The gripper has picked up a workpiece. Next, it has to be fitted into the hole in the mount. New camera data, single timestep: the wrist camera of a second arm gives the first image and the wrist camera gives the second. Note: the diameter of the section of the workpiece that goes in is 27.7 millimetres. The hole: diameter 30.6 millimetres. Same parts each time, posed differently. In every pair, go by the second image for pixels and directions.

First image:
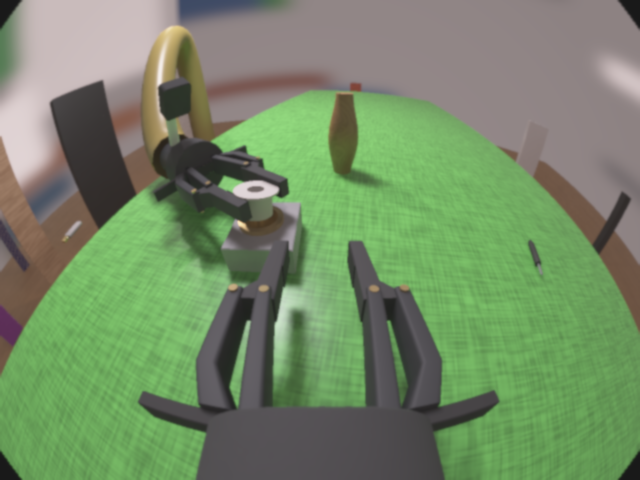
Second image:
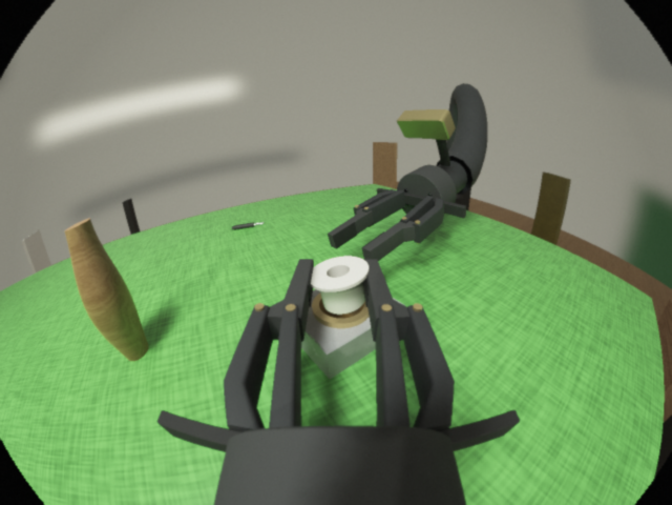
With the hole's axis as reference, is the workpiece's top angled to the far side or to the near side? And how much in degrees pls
0°

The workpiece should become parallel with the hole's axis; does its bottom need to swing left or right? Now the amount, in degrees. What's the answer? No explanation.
9° left

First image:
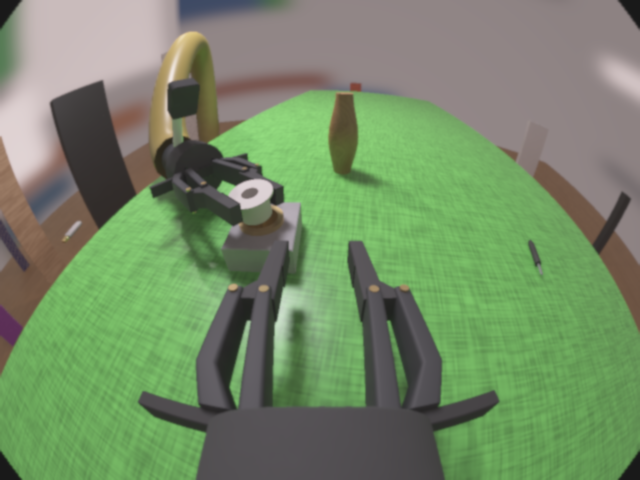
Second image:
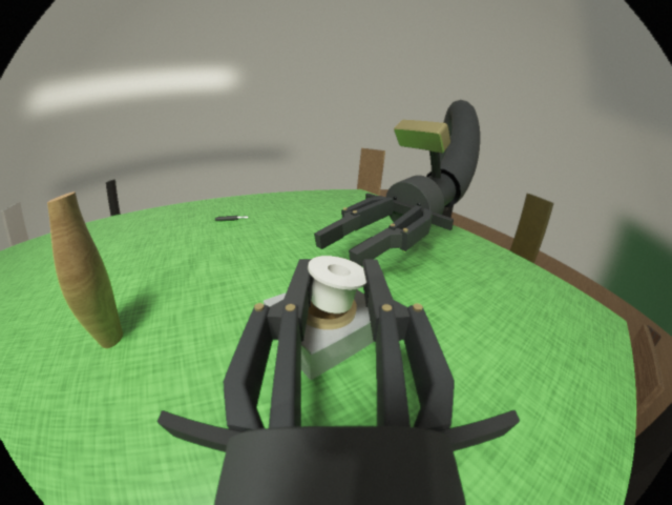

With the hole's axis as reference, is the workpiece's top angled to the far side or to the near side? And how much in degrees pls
3° to the far side

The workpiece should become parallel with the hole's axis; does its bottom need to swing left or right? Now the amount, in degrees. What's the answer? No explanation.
8° right

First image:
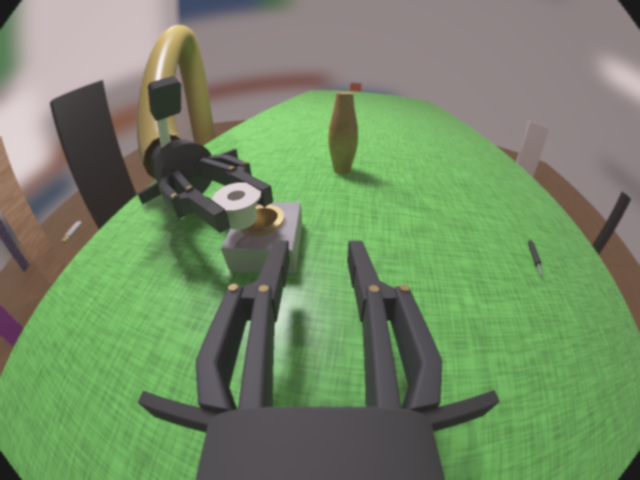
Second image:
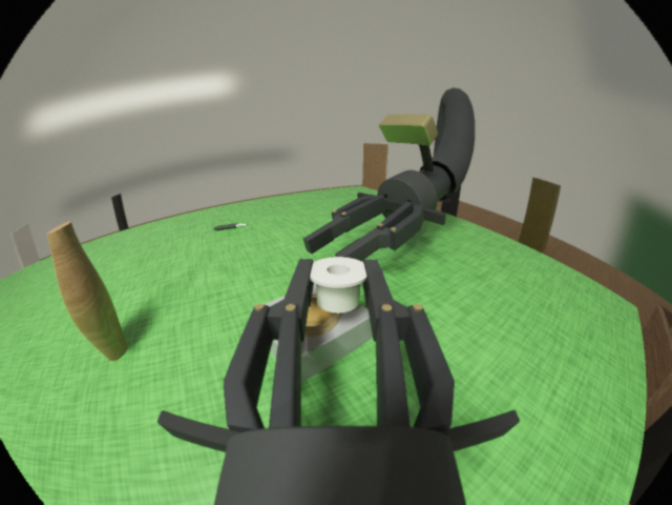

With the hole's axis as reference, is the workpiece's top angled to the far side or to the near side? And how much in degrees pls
4° to the far side

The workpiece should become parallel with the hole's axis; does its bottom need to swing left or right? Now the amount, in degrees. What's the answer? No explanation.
0°

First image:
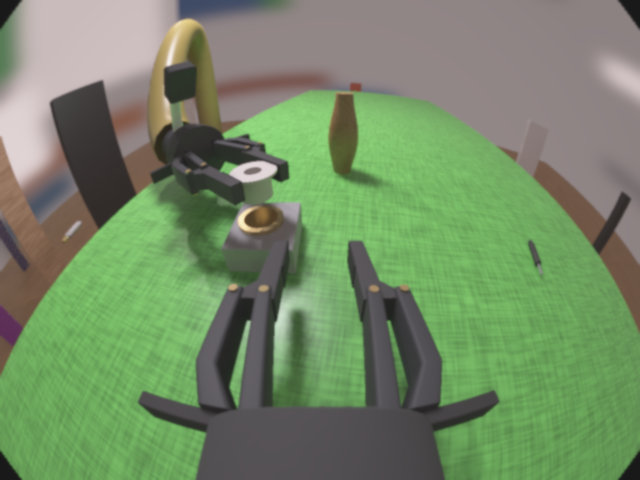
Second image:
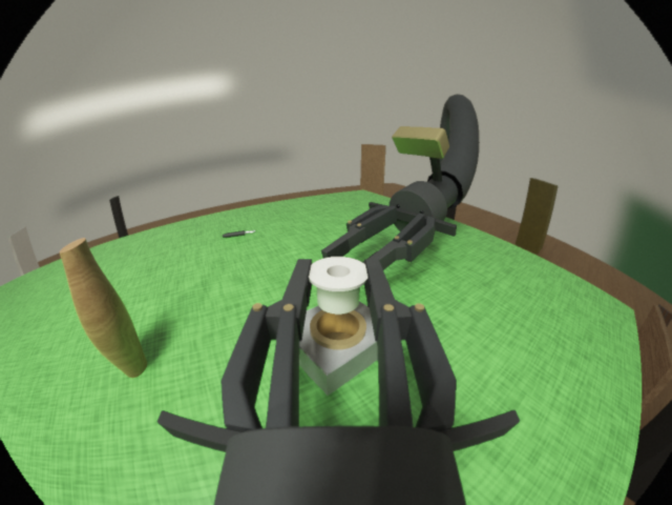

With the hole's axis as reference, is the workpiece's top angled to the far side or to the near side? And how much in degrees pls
0°

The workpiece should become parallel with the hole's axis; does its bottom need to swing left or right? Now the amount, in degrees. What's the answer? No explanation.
0°

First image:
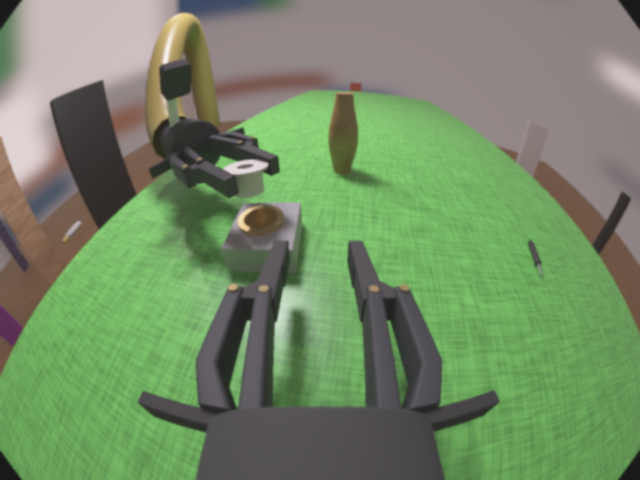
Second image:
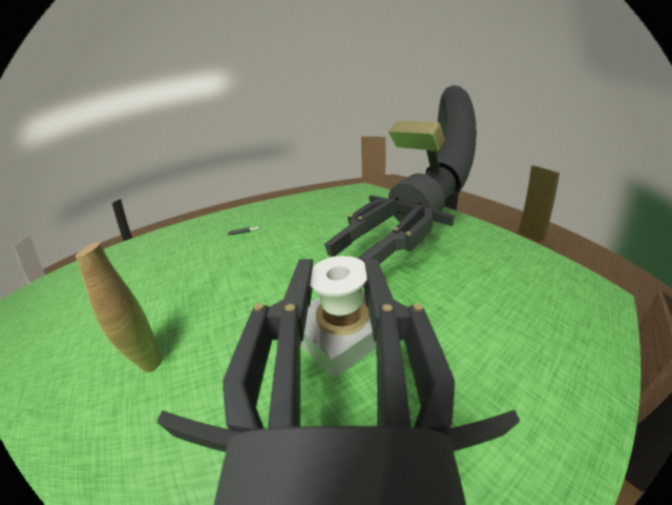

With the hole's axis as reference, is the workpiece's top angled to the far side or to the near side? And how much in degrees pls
4° to the near side

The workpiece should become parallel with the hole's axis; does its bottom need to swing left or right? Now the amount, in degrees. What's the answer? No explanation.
5° left

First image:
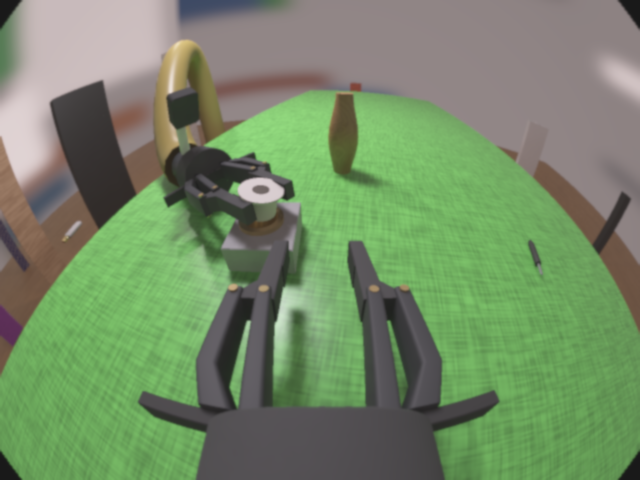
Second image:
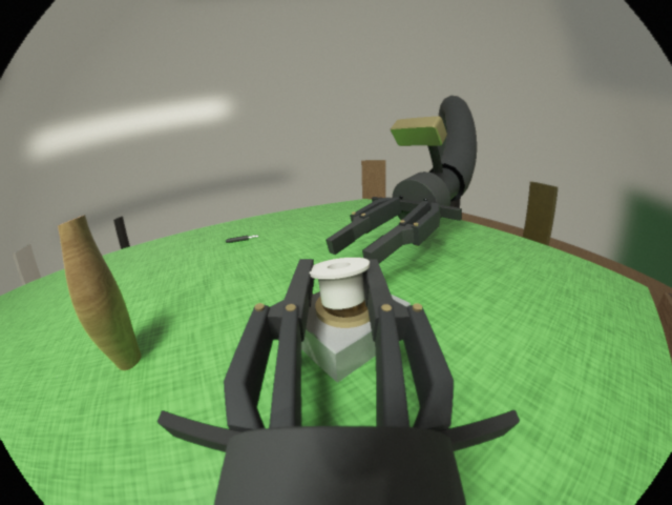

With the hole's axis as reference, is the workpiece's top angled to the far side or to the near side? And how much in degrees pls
10° to the far side

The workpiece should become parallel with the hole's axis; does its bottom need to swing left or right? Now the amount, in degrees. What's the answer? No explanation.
6° left
